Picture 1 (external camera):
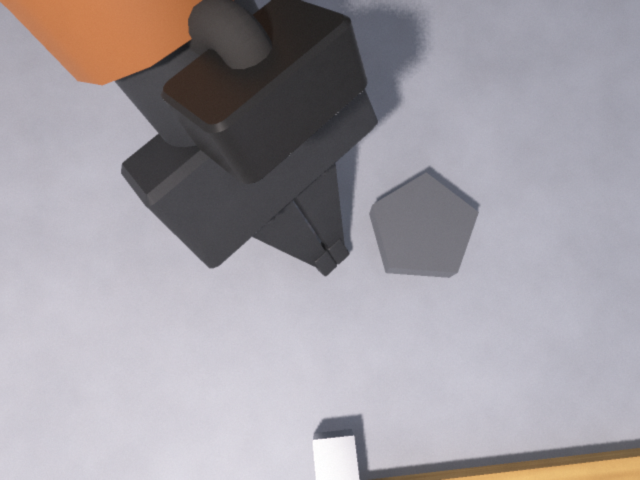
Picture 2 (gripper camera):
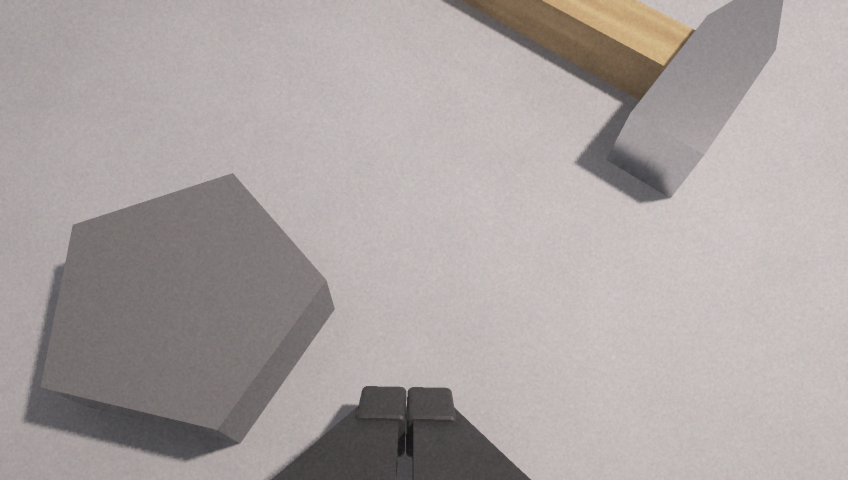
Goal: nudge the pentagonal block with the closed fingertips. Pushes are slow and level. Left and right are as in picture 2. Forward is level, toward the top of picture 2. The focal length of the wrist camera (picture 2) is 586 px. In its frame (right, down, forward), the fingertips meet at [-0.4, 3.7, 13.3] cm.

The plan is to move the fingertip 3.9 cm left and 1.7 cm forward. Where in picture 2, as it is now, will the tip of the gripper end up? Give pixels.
[245, 331]

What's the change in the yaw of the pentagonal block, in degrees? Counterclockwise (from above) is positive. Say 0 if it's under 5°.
0
